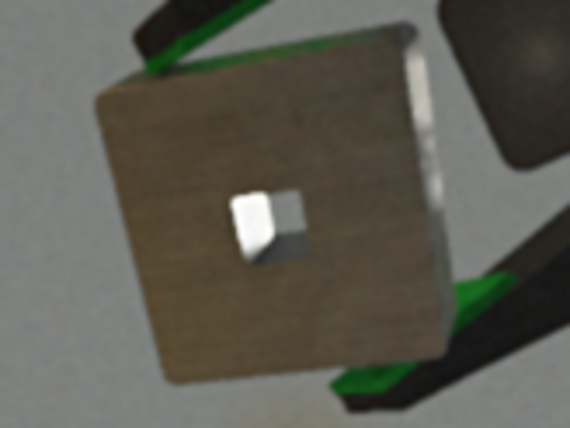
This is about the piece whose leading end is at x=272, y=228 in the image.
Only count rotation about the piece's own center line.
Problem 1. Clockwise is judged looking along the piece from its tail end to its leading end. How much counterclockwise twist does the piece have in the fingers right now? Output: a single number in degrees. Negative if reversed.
19.4
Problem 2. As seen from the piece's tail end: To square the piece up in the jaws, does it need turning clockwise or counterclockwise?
Clockwise
